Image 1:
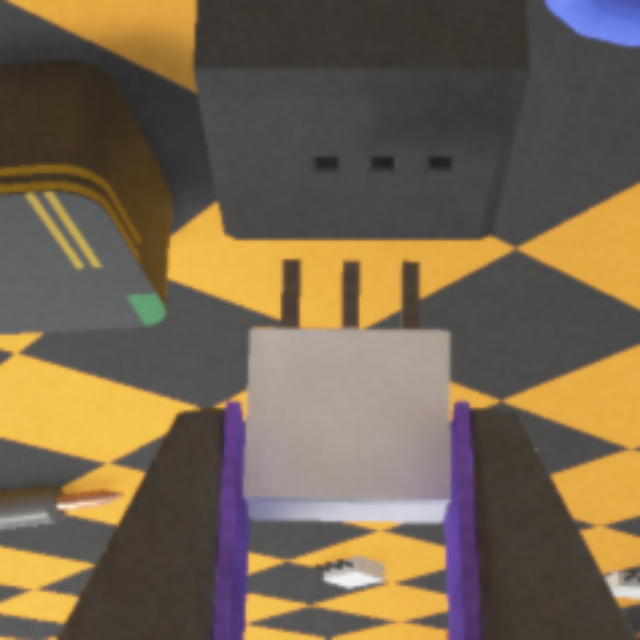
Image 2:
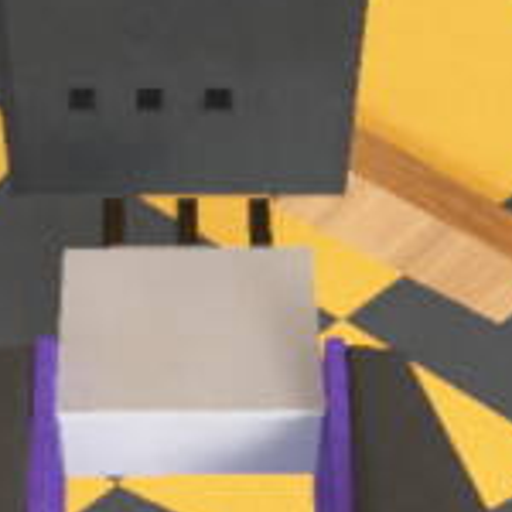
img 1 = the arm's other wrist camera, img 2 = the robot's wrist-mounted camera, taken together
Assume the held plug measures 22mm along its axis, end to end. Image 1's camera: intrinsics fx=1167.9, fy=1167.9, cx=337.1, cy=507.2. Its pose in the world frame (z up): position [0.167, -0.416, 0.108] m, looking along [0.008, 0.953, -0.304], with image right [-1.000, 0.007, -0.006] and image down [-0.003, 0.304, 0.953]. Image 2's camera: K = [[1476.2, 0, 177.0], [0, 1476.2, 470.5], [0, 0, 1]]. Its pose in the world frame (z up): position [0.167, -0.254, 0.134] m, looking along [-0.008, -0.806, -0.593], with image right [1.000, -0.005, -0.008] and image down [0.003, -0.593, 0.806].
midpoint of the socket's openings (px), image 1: (383, 165)
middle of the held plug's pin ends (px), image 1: (351, 264)
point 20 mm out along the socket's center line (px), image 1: (385, 371)
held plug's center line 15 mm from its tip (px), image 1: (348, 430)
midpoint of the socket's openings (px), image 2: (148, 101)
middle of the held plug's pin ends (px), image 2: (186, 206)
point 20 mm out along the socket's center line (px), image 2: (142, 299)
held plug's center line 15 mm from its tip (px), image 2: (189, 363)
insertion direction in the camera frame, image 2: [0.01, -0.81, 0.59]
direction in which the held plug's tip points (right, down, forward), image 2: [-0.01, -0.78, 0.62]
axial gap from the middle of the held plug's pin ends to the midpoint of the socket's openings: 10.4 mm
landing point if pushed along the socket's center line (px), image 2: (187, 109)
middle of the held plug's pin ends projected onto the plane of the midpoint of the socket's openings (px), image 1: (351, 160)
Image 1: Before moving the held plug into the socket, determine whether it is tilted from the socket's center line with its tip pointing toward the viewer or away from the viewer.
toward
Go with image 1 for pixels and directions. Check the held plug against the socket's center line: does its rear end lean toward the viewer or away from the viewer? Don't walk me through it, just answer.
away
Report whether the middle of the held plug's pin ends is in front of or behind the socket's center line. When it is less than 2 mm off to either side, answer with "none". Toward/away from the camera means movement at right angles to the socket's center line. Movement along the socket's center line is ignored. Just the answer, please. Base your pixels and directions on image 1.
none
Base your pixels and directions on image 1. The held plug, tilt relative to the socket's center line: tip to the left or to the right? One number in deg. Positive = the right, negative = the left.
1
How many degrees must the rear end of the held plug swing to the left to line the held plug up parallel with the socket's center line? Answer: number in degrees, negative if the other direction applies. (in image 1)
-1
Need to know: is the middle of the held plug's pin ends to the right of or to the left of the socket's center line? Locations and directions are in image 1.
left
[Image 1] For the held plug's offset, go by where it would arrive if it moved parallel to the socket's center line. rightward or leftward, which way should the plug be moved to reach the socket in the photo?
rightward
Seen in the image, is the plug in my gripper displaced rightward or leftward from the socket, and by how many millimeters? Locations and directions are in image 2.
Rightward, 2.9 mm
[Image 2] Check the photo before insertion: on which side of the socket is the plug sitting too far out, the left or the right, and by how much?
The right, 2.9 mm
